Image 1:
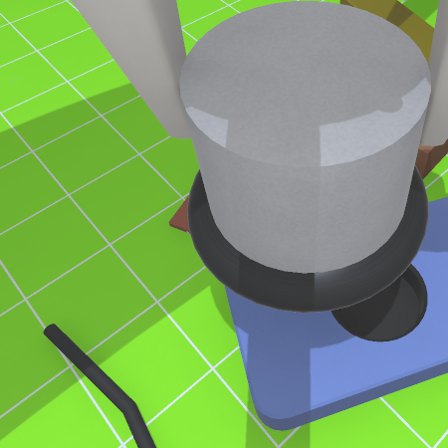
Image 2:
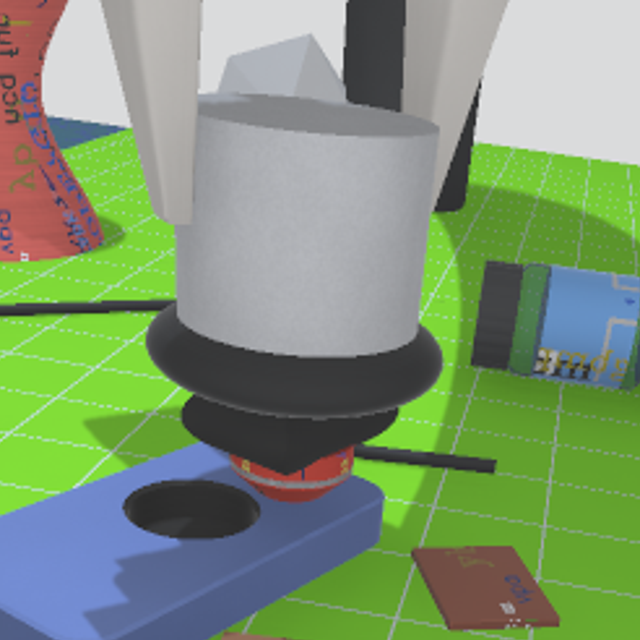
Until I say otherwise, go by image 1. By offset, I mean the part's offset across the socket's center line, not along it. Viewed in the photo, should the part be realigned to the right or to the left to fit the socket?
Right

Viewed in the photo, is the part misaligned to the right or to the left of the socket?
Left

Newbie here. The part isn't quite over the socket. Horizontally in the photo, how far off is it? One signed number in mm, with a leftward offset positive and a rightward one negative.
+19.7 mm

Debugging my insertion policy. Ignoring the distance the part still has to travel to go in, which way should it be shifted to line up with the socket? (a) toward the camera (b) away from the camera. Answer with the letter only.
a

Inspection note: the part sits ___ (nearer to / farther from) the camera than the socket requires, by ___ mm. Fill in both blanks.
Farther from, 6.0 mm

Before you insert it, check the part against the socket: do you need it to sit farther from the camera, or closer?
Closer
